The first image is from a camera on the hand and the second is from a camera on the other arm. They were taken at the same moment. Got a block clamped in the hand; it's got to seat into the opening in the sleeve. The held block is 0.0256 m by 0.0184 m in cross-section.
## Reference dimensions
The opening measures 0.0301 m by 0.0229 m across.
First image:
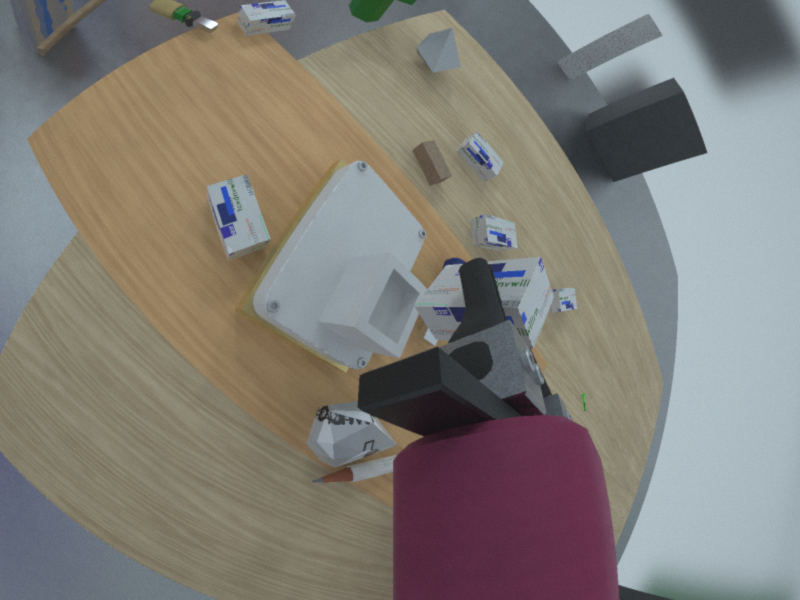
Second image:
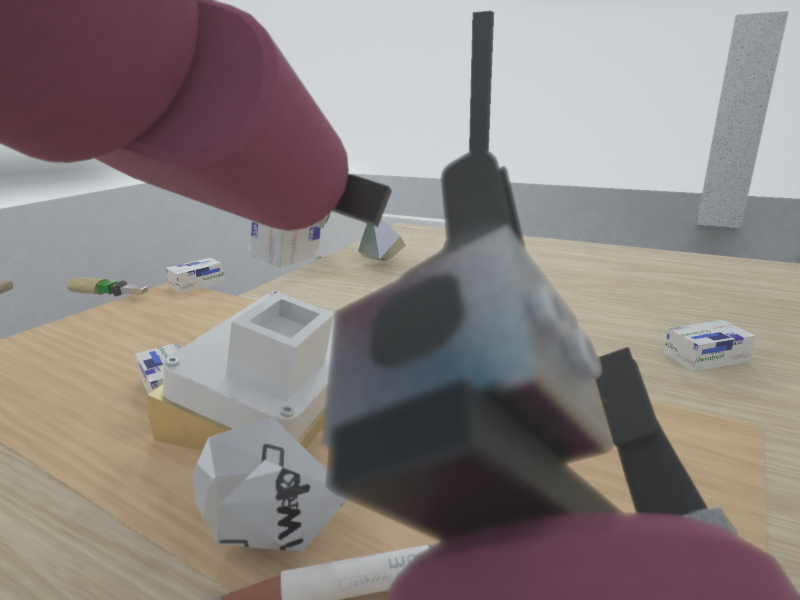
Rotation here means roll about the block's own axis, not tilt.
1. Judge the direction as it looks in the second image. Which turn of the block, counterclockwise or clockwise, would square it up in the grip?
counterclockwise

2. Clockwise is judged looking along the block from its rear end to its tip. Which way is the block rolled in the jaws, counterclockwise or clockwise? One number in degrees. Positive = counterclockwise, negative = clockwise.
-16.3

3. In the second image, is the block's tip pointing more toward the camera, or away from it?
away

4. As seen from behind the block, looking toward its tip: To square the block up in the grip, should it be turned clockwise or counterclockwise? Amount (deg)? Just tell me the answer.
counterclockwise, 16.3°
